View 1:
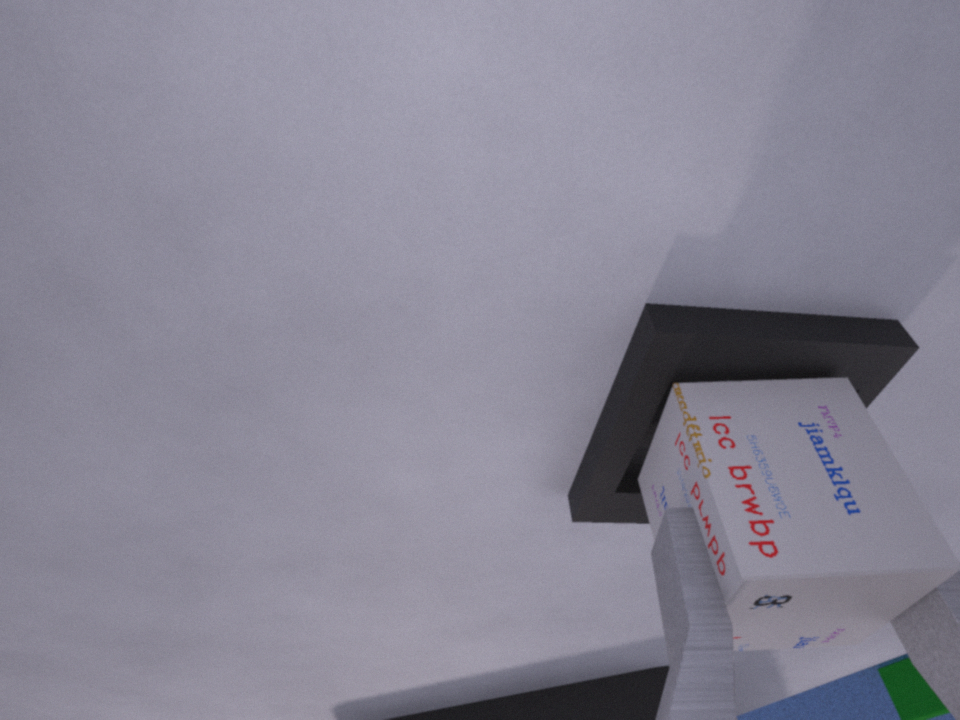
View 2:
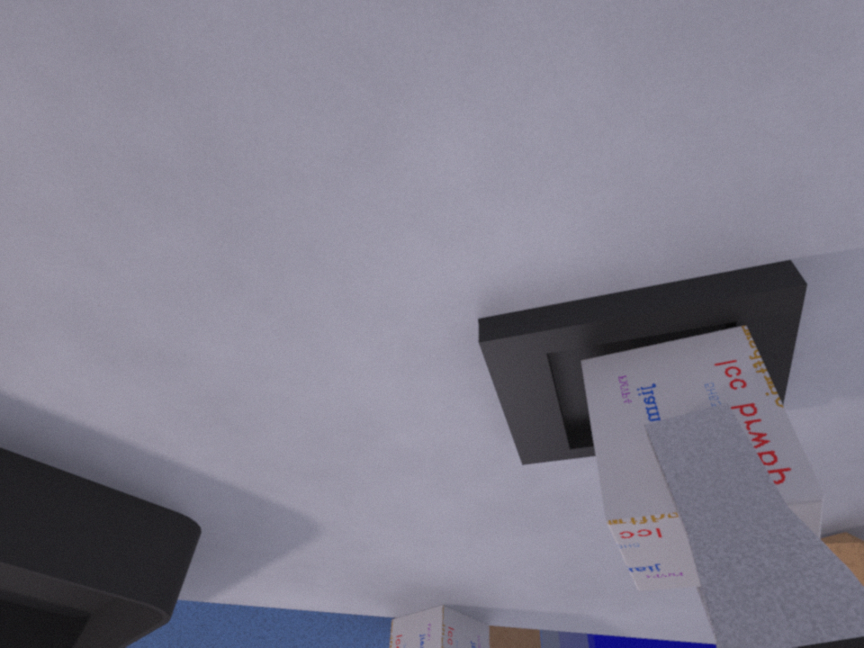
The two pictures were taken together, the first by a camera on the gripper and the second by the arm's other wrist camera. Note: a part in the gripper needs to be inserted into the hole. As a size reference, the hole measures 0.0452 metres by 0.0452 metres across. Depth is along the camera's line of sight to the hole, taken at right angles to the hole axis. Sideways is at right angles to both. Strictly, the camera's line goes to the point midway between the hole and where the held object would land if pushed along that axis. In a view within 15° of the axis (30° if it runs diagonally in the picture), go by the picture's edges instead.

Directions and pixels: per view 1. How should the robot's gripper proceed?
Twist the part 6° clockwise, as seen from its rear end. Shift the part 3 mm left and 7 mm farther from the camera. Then slide it straight in.
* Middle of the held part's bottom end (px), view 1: [732, 431]
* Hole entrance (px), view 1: [726, 445]
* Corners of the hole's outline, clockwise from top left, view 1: [671, 380], [859, 390], [770, 497], [614, 492]
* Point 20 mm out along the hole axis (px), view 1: [755, 517]
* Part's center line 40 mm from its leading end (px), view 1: [799, 596]
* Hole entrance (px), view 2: [642, 394]
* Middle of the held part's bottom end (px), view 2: [669, 388]
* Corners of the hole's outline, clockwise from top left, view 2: [546, 353], [736, 321], [726, 429], [569, 449]
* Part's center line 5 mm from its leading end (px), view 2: [673, 403]
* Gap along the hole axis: 1 mm
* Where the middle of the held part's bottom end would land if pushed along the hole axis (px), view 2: [668, 386]
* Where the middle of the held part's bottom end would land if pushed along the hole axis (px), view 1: [731, 428]
